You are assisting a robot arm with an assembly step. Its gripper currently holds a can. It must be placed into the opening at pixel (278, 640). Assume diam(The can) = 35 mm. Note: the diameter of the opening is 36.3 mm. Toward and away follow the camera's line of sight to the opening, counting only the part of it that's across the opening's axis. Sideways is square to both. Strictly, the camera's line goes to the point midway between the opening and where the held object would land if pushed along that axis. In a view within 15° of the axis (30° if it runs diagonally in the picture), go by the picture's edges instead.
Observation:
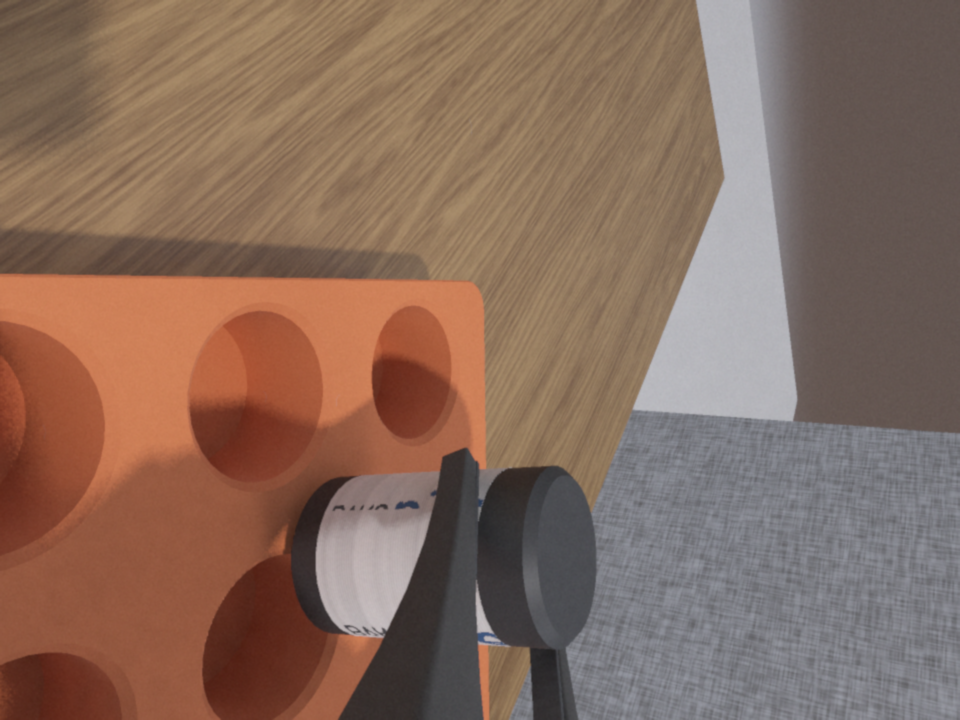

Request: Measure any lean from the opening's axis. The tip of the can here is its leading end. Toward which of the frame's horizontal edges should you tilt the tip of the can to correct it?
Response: Toward the top edge
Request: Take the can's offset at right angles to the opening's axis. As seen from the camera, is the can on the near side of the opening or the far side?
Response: far
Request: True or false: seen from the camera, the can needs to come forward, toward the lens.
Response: True
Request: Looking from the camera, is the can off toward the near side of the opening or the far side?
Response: Far side
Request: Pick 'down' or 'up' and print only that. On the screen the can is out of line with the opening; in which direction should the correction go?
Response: down
